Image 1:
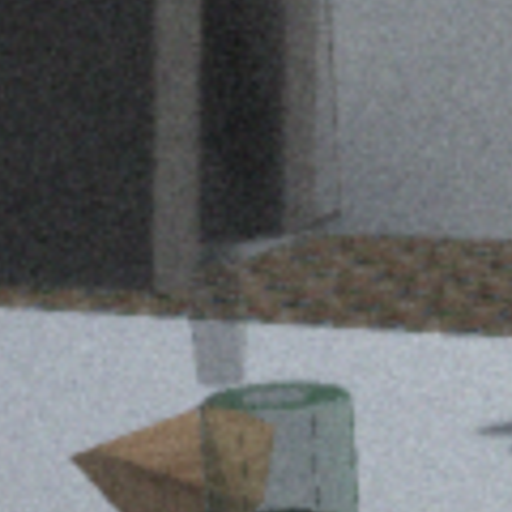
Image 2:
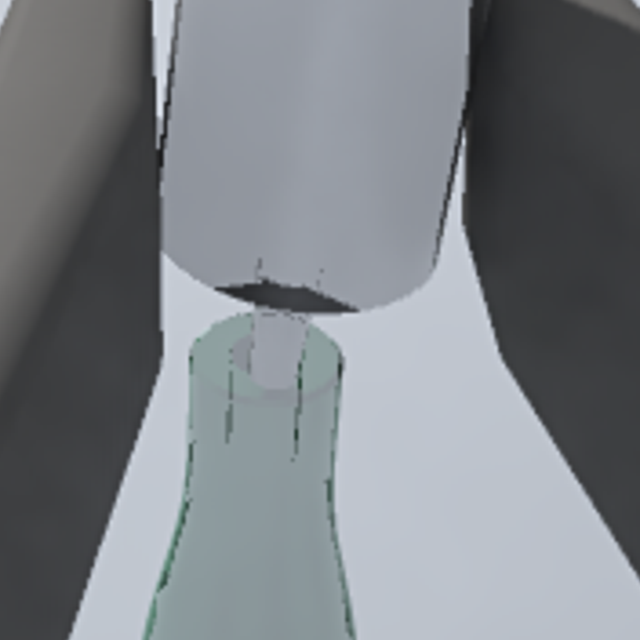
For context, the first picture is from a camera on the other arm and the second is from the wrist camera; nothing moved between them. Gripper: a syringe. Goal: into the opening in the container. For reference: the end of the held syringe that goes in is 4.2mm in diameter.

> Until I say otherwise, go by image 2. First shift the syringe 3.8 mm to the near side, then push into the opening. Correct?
Not yet. That move goes the wrong way. Swing the syringe's top 4 degrees left, pivoting on its bottom. Shift the syringe 3.8 mm to the far side. Then push it straight in.
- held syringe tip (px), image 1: (221, 379)
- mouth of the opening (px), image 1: (275, 396)
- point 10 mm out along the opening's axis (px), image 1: (266, 255)
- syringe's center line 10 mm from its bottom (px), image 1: (212, 241)
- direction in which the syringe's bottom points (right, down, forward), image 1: [0.06, 0.98, 0.19]
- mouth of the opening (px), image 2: (266, 354)
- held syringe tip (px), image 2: (272, 374)
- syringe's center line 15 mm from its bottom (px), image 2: (302, 187)
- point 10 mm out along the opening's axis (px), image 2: (273, 236)
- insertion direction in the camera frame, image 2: [-0.02, 0.84, 0.54]
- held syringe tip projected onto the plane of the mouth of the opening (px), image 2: (271, 388)
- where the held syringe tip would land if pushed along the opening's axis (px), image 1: (222, 396)
